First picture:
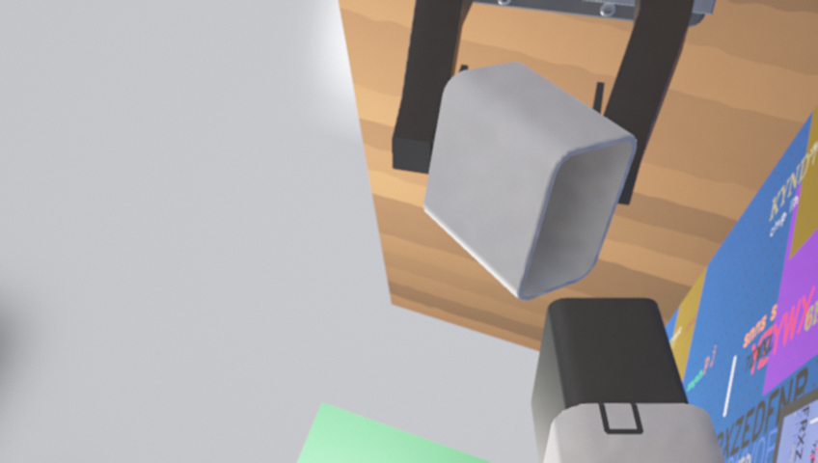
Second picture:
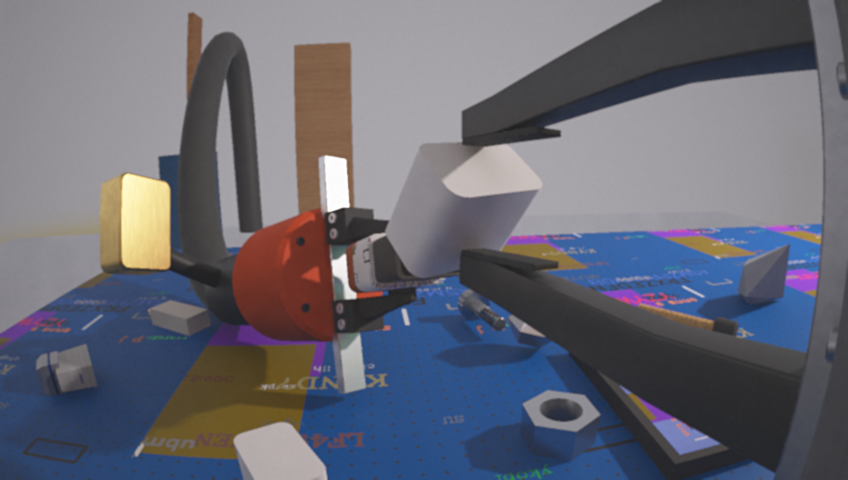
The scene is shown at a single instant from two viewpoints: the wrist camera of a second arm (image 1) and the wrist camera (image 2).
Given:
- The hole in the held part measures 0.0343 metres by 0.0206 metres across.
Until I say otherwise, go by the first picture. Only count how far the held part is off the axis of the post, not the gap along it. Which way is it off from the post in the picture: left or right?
Right
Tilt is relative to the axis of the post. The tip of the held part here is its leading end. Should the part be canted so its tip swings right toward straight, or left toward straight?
Left
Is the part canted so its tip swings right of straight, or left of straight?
Right
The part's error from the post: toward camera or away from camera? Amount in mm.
Toward camera, 10.0 mm.
